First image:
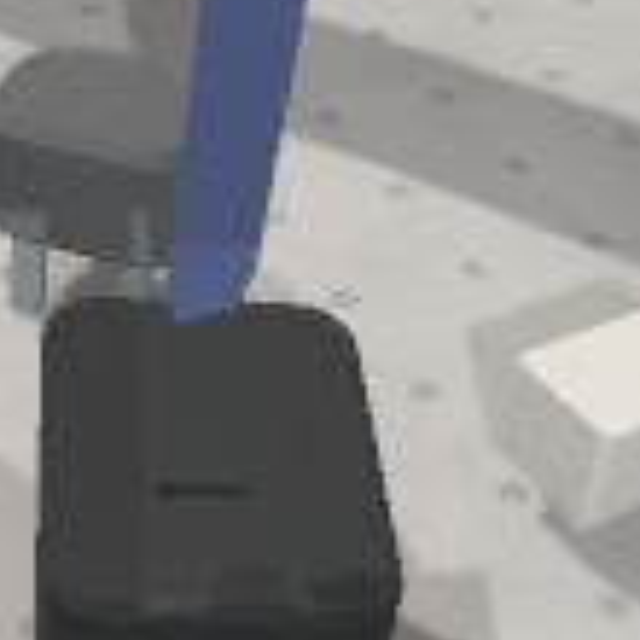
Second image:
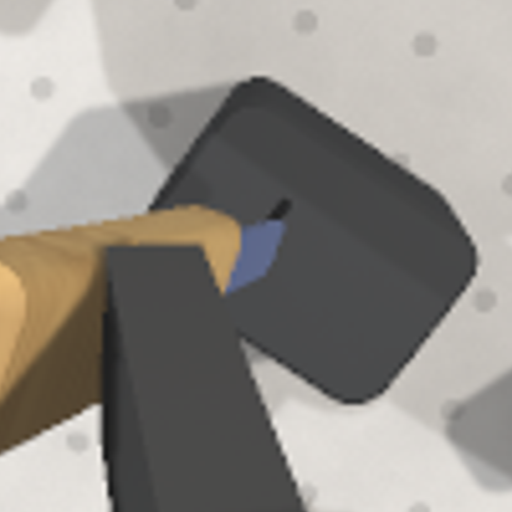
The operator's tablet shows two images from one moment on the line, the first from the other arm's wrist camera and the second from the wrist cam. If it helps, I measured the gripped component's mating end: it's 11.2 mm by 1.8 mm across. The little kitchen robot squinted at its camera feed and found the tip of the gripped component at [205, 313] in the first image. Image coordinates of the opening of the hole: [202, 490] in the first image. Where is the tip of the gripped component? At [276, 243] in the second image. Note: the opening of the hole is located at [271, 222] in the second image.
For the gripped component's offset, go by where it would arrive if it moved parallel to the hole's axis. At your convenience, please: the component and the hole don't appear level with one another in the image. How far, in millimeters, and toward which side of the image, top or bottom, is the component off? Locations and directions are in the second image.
Toward the top, 2 mm
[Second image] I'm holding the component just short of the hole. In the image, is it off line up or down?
up
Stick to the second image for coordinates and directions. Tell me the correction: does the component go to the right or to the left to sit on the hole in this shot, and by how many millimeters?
To the left, 1 millimeter
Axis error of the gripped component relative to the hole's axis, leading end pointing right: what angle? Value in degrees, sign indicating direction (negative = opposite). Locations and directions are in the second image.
+11
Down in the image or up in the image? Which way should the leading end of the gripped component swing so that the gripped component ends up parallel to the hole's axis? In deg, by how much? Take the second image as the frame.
up, 8°
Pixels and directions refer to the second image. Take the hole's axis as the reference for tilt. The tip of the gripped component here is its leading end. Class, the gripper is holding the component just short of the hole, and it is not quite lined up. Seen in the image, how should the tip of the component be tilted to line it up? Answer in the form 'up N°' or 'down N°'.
up 8°
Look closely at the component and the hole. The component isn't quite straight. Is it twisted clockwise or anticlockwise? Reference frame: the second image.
anticlockwise
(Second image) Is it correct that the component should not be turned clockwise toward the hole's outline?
No
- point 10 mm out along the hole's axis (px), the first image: [209, 434]
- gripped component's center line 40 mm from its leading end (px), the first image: [244, 63]
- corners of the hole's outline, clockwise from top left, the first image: [157, 482], [246, 484], [247, 498], [158, 496]
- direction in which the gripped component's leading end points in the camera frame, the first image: [-0.09, 0.47, 0.88]
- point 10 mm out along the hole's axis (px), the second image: [270, 231]
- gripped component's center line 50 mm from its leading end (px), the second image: [212, 269]
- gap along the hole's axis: 29 mm
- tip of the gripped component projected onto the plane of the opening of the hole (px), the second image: [278, 214]
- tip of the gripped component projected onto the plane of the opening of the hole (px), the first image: [185, 489]
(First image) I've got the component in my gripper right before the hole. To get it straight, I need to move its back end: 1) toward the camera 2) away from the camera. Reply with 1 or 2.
2
